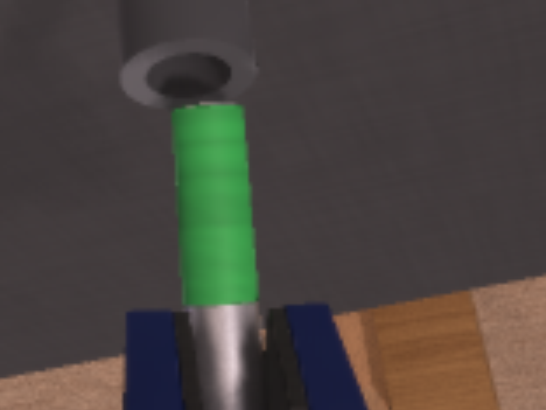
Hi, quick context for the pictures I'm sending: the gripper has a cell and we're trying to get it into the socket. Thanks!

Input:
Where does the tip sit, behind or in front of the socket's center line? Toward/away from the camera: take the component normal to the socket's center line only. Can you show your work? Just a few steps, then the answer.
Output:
Tip at [207, 107], socket at [188, 76]
Gap along the axis ≈ 3.8 mm
Pushed straight in, it lands at [204, 84]
Its miss has a component of 9.6 px away from the viewer
Scale that way ≈ 3.44 px/mm
Offset = 9.6 / 3.44 = 2.8 mm
=> Behind
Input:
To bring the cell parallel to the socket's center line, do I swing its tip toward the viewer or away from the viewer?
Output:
Away
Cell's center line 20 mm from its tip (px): [217, 253]
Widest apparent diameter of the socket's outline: 86 px
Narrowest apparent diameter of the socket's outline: 44 px
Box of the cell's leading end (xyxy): [172, 102, 241, 111]
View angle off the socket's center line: 60 degrees
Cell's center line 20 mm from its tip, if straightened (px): [220, 242]
